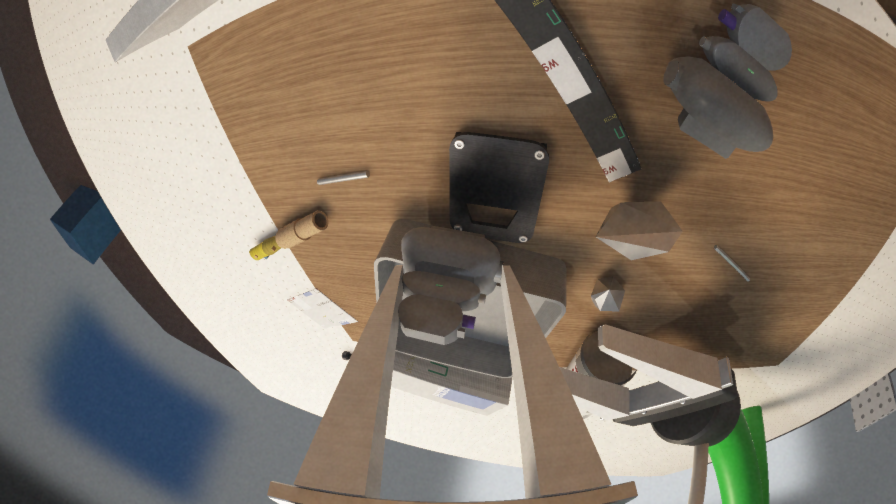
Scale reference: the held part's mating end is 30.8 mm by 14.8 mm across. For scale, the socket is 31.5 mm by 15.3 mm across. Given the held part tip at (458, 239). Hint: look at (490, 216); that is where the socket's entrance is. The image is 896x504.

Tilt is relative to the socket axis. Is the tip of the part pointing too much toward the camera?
No

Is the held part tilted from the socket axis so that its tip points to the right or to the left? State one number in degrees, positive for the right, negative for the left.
2

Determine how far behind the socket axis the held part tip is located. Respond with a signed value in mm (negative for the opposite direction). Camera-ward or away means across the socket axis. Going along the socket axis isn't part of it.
9.4

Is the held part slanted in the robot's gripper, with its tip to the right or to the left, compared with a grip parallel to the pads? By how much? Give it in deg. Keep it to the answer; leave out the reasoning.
14° right
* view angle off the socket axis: 42°
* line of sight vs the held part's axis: 45°
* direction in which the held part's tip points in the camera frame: [0.24, -0.69, 0.68]
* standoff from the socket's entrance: 14.9 mm
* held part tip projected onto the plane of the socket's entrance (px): (463, 222)
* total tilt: 3°
